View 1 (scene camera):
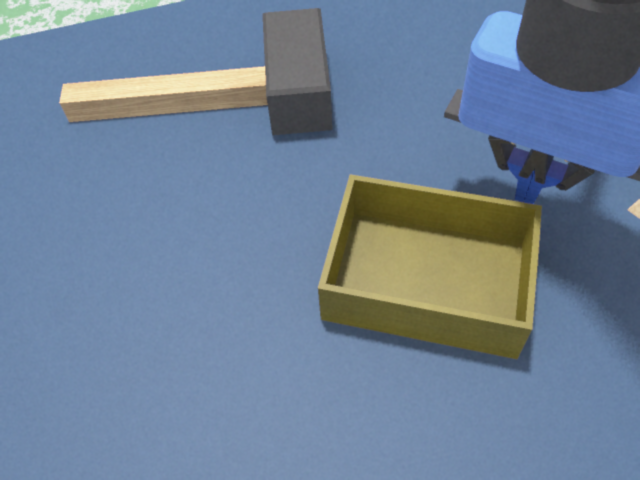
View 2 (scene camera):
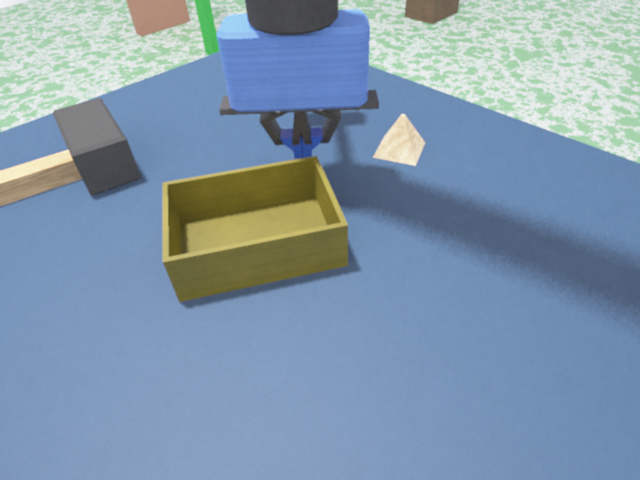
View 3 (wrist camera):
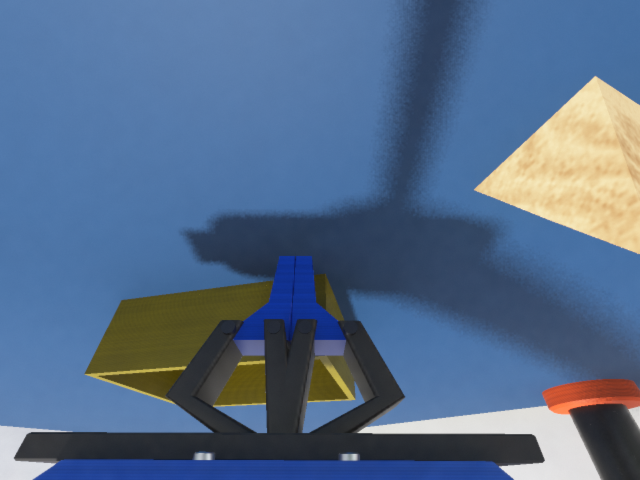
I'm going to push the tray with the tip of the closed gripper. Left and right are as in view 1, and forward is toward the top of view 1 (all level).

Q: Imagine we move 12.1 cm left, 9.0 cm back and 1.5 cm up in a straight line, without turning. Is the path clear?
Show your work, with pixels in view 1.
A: Path of the gripper's tip: (526, 195) to (362, 299)
Height above the table: 1.5 cm to 3.0 cm
After 2.5 cm, a finger hits the tray at (525, 203).
Answer: No
